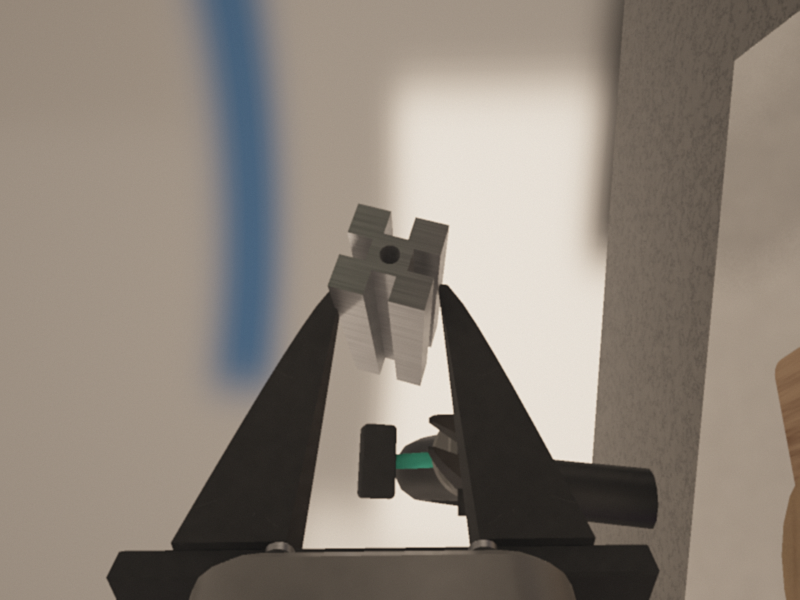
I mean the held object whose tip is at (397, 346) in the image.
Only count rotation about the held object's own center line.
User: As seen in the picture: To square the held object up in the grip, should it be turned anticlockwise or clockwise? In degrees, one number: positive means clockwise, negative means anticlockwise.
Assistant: -17

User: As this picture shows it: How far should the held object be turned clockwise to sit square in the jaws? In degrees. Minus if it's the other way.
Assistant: -17

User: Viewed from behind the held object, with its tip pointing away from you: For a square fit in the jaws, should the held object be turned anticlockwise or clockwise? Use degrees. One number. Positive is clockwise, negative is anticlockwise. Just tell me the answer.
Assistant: -17

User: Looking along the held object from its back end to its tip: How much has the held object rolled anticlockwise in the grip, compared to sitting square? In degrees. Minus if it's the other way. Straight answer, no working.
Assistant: -17
